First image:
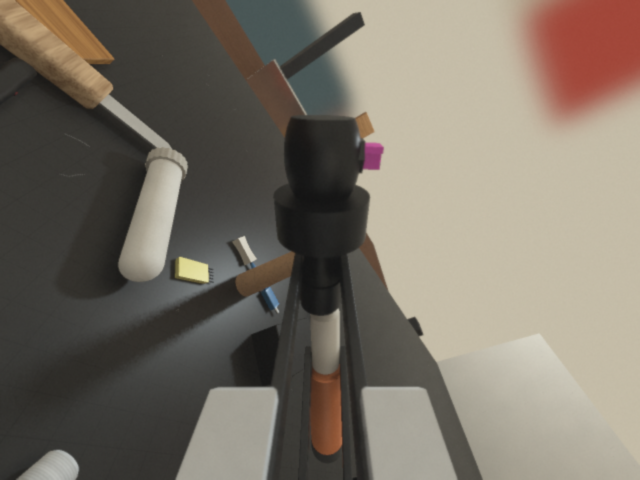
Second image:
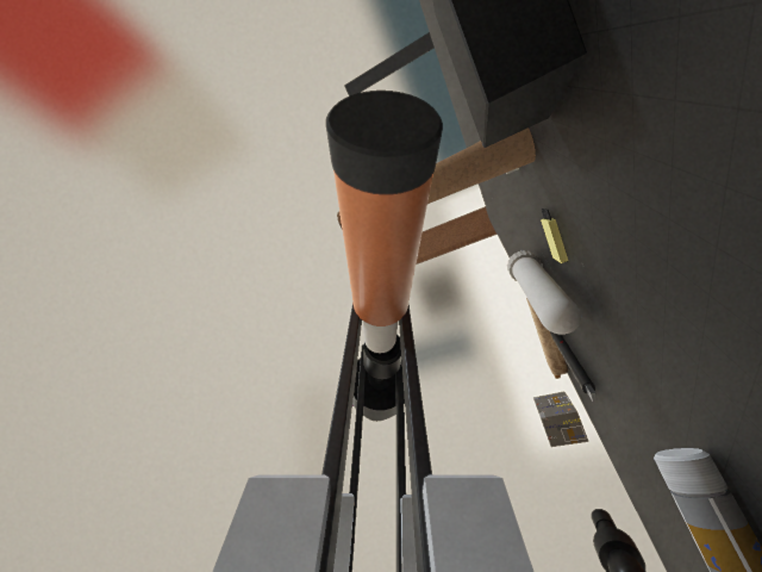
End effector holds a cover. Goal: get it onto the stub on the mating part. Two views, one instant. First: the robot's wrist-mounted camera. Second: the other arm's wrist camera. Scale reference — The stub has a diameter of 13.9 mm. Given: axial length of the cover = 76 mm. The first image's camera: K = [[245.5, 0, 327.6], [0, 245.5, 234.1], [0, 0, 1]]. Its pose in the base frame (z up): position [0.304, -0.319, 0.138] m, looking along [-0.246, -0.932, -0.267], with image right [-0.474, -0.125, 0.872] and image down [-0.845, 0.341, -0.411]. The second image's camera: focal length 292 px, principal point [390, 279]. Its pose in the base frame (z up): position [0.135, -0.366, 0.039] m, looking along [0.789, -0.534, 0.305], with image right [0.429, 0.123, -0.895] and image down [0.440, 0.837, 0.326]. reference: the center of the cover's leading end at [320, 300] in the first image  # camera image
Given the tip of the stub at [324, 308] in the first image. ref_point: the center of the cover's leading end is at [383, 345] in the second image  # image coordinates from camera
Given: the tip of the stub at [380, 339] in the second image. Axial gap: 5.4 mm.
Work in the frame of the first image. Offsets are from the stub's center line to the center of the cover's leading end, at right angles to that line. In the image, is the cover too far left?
Yes
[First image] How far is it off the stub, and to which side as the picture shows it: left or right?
1.8 mm to the left
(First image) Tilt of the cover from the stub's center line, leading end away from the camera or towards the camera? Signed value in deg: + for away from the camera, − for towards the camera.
10
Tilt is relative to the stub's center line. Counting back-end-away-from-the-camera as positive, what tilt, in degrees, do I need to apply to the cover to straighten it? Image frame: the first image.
10 degrees
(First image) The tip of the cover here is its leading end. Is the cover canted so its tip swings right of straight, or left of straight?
Left
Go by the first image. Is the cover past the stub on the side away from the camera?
No
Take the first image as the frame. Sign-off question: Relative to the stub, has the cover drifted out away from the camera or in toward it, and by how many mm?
In toward the camera, 1.1 mm
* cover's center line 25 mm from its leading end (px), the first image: [321, 255]
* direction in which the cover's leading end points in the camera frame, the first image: [-0.03, 0.87, 0.49]
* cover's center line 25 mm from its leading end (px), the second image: [380, 370]
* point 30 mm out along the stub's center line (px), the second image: [379, 360]
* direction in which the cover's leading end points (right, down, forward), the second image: [0.08, -0.67, -0.74]
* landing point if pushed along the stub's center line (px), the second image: [384, 341]
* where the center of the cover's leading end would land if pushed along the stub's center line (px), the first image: [320, 310]
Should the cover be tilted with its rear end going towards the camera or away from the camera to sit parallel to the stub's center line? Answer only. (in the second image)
away
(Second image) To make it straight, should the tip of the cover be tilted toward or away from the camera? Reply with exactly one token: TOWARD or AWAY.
TOWARD
